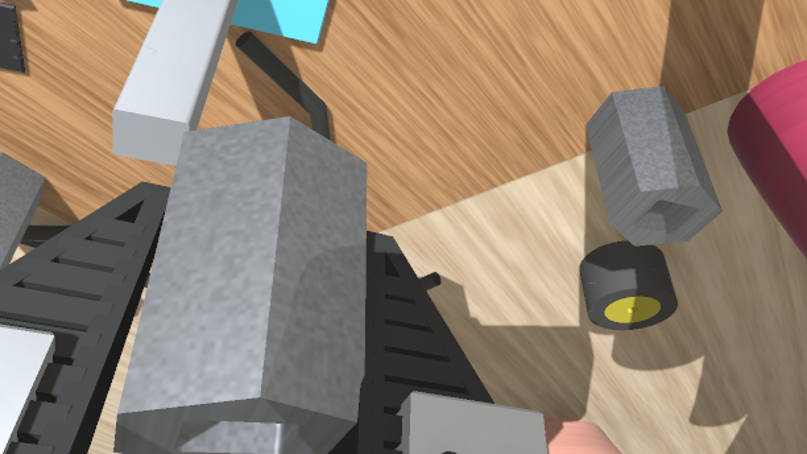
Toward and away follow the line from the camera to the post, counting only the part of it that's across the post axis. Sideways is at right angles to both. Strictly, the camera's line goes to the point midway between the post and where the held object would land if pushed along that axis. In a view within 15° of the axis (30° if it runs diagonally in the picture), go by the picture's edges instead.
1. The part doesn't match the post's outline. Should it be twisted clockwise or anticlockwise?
anticlockwise
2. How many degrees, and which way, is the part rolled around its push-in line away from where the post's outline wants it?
2.8° clockwise.
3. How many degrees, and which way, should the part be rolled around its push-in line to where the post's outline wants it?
2.8° counterclockwise.
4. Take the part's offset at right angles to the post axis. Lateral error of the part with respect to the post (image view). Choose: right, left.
Right
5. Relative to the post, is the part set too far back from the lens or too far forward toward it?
Too far forward toward the lens, 18 mm.
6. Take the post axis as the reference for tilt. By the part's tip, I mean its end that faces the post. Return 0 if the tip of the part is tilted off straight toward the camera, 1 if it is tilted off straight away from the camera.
0
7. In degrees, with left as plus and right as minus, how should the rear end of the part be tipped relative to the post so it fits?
+3.8°
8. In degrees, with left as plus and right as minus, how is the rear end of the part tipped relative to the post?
-3.8°
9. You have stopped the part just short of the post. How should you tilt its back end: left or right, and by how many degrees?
Left, 3.8°
